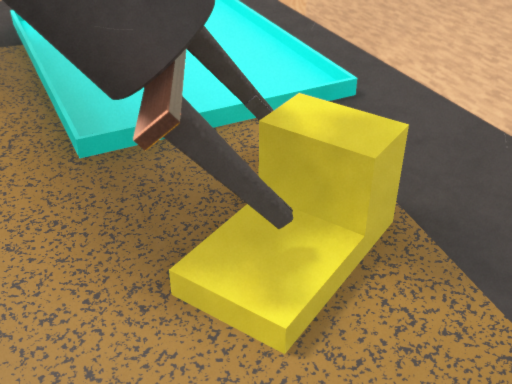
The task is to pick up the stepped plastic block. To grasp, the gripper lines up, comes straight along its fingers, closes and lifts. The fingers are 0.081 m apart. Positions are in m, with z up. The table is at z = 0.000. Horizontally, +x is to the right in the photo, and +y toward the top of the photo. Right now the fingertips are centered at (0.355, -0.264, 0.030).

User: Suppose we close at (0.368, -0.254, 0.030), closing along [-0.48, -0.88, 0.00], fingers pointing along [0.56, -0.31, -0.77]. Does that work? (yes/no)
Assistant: yes
